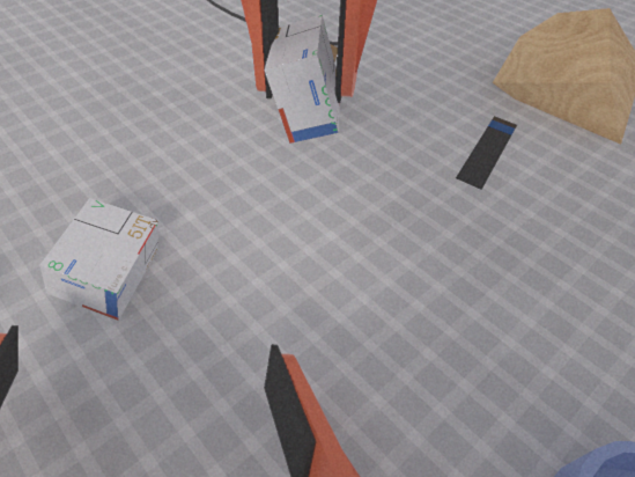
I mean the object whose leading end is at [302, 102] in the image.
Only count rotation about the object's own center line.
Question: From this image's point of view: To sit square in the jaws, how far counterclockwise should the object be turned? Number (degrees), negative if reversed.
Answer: -16.6
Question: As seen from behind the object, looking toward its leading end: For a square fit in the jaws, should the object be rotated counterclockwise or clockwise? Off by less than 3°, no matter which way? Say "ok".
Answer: counterclockwise
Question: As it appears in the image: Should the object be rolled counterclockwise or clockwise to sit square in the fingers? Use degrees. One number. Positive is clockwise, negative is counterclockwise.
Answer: 16.6
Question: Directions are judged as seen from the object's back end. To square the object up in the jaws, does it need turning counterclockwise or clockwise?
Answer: counterclockwise
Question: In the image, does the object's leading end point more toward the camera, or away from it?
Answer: toward
